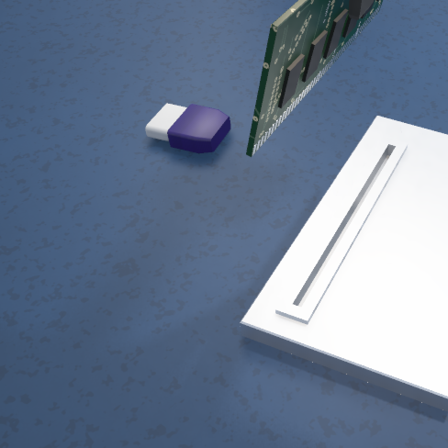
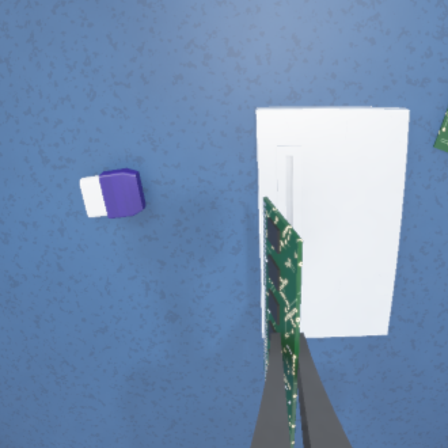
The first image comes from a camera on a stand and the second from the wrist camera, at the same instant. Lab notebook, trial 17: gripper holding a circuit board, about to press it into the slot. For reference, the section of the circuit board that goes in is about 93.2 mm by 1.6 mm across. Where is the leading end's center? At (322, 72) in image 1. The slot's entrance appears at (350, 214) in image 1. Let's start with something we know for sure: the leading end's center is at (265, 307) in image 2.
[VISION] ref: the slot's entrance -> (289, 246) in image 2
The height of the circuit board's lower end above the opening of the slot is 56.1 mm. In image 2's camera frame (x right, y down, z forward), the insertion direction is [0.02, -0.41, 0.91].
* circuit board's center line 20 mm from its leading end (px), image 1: (339, 14)
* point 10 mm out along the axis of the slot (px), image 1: (351, 195)
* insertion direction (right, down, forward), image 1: [-0.06, 0.65, 0.76]
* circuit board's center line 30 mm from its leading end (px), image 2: (288, 352)
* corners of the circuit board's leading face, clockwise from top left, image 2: (262, 202), (267, 202), (267, 388), (264, 389)
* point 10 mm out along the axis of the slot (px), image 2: (290, 255)
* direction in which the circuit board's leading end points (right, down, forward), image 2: [-0.24, -0.39, 0.89]
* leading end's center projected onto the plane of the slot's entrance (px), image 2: (266, 246)
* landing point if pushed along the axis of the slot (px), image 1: (323, 204)
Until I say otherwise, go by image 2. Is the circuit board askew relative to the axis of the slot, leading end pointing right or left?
left
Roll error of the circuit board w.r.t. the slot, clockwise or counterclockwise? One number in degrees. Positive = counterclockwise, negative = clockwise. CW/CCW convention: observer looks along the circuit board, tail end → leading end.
-1
